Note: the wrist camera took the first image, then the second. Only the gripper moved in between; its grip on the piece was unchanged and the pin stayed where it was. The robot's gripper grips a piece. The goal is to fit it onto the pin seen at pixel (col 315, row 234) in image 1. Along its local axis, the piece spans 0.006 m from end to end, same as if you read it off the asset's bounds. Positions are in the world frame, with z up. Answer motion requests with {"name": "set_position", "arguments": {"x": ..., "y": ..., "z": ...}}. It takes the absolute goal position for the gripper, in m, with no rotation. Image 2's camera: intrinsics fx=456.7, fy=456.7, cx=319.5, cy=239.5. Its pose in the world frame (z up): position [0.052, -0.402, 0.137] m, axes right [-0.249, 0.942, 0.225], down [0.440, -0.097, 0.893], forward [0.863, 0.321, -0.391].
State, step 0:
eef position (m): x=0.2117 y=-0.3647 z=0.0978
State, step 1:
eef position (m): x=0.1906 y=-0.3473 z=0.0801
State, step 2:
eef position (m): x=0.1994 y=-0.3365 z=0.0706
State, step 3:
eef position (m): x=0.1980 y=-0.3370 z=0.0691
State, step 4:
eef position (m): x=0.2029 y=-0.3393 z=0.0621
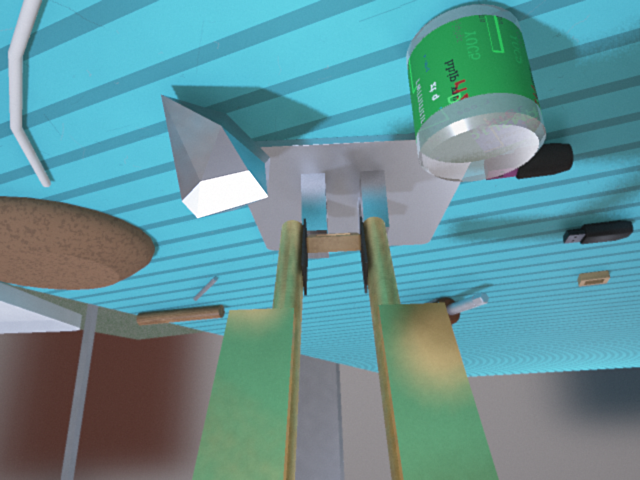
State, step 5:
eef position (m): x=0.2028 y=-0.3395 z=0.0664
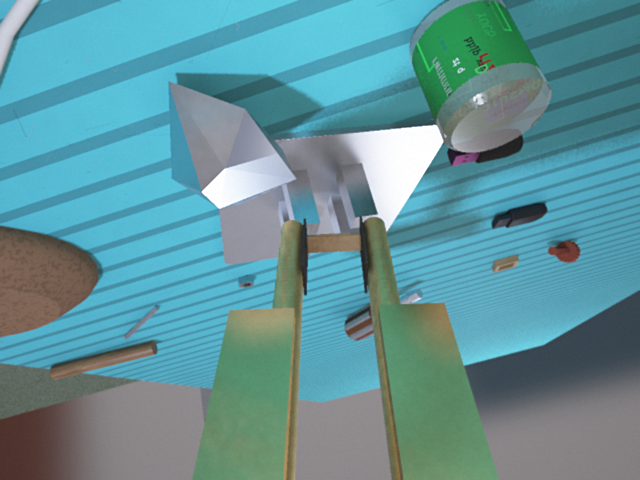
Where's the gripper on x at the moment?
0.2028
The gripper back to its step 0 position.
{"name": "set_position", "arguments": {"x": 0.2117, "y": -0.3647, "z": 0.0978}}
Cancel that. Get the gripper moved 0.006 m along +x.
{"name": "set_position", "arguments": {"x": 0.2088, "y": -0.3395, "z": 0.0664}}
